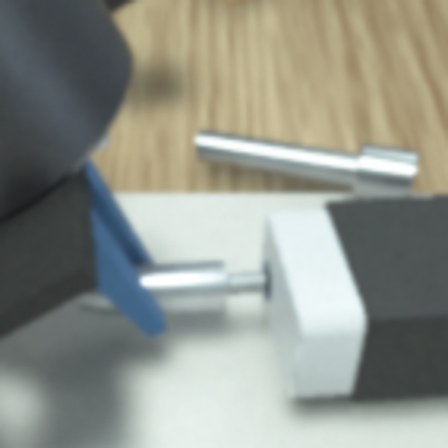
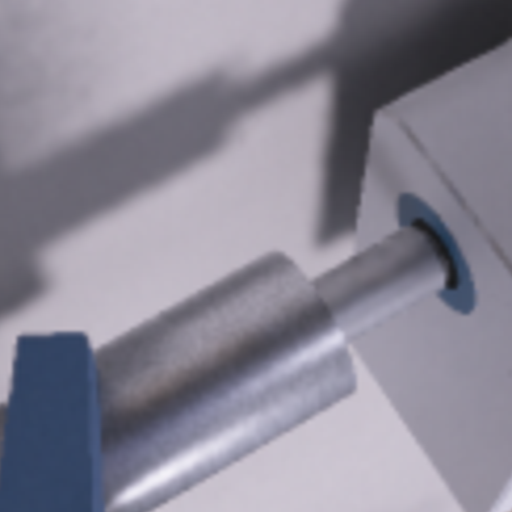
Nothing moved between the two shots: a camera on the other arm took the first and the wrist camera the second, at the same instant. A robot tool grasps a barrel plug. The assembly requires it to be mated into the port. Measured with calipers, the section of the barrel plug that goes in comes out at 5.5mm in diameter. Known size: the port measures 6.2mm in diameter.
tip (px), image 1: (266, 281)
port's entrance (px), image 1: (267, 281)
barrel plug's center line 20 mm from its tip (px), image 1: (189, 286)
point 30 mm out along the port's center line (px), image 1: (150, 288)
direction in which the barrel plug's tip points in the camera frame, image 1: [0.99, -0.08, 0.11]
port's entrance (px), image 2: (435, 253)
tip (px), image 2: (432, 253)
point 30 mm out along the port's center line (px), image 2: (90, 451)
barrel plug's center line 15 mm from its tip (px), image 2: (265, 348)
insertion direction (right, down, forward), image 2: [0.86, -0.50, 0.08]
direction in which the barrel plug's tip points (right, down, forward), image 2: [0.86, -0.50, 0.08]
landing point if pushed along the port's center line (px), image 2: (434, 252)
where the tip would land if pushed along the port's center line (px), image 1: (267, 281)
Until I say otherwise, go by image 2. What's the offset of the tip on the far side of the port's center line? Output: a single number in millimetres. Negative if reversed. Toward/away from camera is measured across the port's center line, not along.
0.0
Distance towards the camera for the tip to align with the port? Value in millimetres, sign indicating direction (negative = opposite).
0.0
